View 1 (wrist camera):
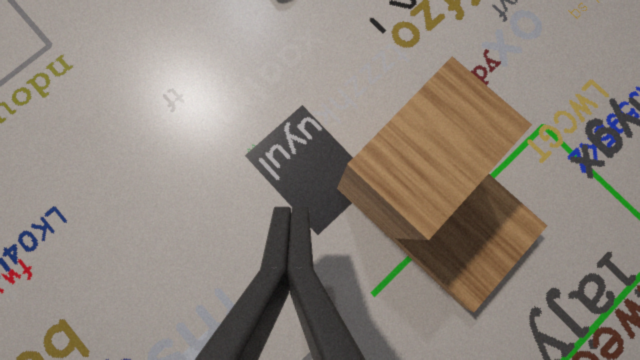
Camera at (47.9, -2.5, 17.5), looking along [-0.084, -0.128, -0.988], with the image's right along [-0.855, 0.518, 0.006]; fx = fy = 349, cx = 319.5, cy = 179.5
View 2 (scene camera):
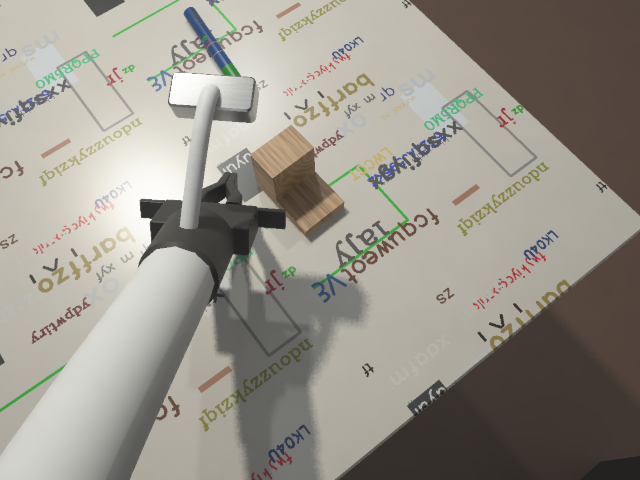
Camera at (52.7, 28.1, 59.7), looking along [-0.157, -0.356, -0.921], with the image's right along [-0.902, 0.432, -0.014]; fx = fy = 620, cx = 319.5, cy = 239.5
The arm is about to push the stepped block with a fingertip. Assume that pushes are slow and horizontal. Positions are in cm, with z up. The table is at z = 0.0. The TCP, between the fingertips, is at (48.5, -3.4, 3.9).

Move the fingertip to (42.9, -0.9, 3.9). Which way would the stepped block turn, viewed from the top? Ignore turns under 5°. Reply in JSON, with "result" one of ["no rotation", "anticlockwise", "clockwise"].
{"result": "anticlockwise"}

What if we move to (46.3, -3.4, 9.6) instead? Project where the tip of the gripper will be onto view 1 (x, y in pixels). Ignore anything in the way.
(356, 163)

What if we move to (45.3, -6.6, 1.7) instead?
(319, 130)

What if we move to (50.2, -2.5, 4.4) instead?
(263, 267)

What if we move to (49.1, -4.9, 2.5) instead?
(265, 201)

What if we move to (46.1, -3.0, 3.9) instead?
(350, 199)

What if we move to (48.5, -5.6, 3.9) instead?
(264, 174)
